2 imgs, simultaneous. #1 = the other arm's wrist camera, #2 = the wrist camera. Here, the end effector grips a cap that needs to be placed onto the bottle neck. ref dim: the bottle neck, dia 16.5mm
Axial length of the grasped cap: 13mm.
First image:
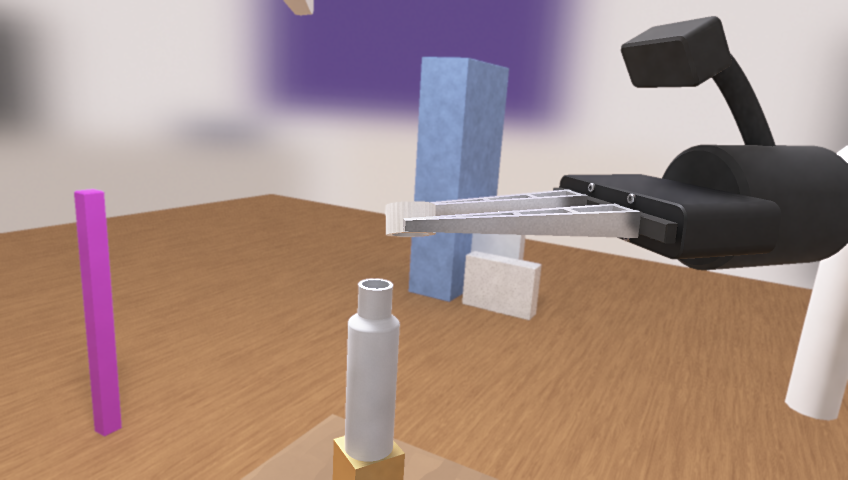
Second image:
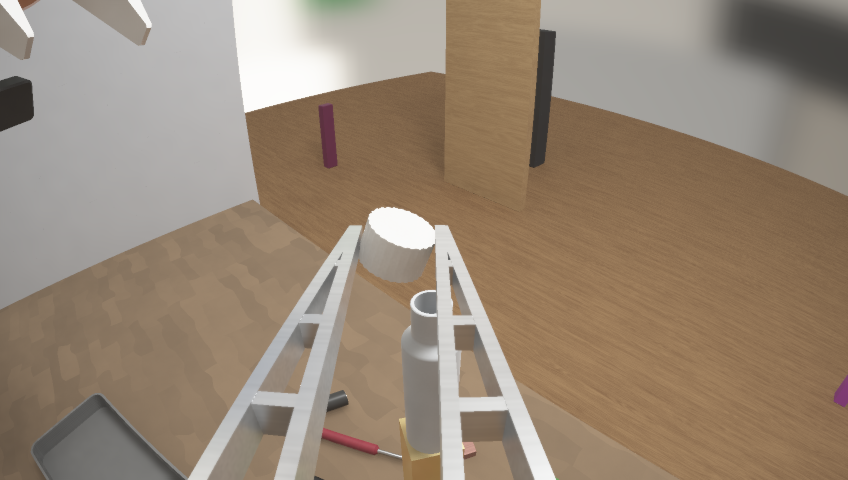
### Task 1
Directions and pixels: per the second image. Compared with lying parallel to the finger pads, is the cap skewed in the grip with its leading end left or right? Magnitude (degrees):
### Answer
Left, 19 deg
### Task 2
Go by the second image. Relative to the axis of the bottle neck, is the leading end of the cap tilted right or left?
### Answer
Left
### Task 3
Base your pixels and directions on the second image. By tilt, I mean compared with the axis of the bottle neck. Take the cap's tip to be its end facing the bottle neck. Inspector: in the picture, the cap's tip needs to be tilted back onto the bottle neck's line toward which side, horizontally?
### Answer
Right
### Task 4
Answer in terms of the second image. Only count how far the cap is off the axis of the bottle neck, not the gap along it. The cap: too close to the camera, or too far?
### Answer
Too close
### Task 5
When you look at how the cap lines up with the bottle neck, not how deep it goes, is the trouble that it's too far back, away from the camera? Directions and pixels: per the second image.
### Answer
No
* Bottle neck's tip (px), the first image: x=375, y=284
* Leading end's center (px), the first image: x=411, y=234
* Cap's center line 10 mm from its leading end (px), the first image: x=410, y=212
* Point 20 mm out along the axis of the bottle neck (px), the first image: x=377, y=244
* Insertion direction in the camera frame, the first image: [-0.07, 0.97, 0.23]
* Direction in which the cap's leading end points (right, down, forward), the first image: [0.02, 1.00, -0.10]
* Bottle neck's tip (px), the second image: x=431, y=302
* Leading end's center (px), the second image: x=390, y=260
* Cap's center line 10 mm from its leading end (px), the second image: x=399, y=235
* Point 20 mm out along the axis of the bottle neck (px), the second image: x=431, y=259
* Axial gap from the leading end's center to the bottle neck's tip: 27.9 mm
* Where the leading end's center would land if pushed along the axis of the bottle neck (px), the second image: x=394, y=323
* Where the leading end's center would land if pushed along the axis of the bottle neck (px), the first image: x=407, y=292
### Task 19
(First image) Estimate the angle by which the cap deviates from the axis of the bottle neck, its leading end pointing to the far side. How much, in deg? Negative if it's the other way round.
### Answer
-19
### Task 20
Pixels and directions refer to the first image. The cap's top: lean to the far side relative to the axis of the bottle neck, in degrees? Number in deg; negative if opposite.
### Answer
+19
